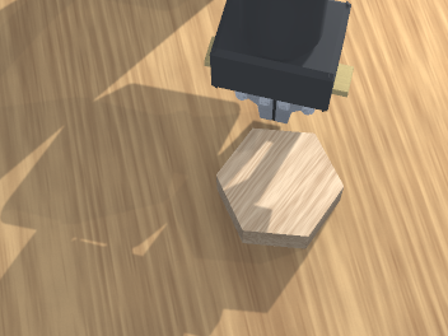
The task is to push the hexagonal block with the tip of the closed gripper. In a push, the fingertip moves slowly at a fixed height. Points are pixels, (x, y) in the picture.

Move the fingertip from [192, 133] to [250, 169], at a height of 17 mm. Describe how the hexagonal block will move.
It slides along with almost no turn.
